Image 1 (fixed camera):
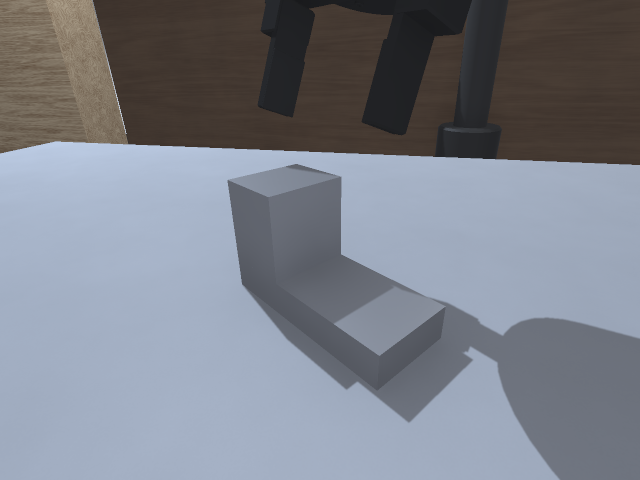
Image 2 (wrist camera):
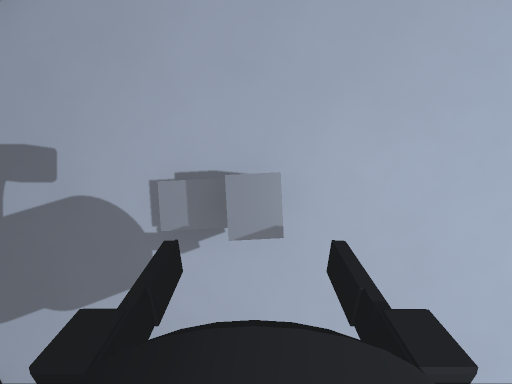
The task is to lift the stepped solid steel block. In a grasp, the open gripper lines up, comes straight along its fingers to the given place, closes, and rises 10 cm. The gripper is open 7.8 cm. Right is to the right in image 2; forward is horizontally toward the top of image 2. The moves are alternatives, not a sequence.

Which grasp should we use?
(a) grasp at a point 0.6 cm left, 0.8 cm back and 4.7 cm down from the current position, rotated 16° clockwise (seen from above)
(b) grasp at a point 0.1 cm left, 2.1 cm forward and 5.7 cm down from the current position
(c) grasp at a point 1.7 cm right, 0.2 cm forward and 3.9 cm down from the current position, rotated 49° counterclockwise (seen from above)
(b)

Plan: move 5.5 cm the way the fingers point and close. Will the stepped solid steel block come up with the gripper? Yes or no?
Yes

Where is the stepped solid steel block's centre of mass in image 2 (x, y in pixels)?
(234, 203)

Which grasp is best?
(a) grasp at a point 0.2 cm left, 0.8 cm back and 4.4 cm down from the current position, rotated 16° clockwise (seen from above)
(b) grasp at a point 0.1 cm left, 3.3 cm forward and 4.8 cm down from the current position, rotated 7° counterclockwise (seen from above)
(b)

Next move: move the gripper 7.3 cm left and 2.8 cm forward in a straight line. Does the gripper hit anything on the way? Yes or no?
No

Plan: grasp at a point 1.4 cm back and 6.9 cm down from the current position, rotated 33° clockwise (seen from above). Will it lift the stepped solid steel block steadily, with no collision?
No.

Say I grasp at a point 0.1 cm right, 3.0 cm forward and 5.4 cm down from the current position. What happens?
It's held firmly, and lifts cleanly.

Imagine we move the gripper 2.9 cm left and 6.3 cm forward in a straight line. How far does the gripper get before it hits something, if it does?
All the way

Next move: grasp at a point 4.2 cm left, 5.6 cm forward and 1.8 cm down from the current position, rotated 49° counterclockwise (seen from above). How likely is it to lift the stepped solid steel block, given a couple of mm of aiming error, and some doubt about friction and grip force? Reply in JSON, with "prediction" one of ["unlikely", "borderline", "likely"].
{"prediction": "unlikely"}

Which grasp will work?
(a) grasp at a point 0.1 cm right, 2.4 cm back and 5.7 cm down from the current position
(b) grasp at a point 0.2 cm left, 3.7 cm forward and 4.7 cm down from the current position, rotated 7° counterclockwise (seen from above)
(b)

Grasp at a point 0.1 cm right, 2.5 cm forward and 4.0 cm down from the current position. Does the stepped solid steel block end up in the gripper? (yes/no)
yes

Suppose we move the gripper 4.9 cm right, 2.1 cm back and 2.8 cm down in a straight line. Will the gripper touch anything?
No.
